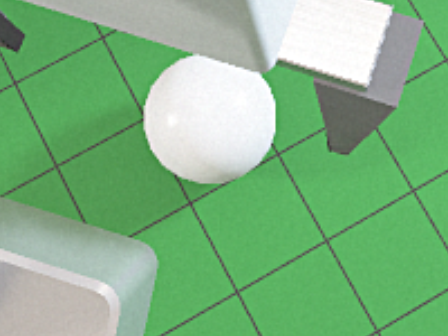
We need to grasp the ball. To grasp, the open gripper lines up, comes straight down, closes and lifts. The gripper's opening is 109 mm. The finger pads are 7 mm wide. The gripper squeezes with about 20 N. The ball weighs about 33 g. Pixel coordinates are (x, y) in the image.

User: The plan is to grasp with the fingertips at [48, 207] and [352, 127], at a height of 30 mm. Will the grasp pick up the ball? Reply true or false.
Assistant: false
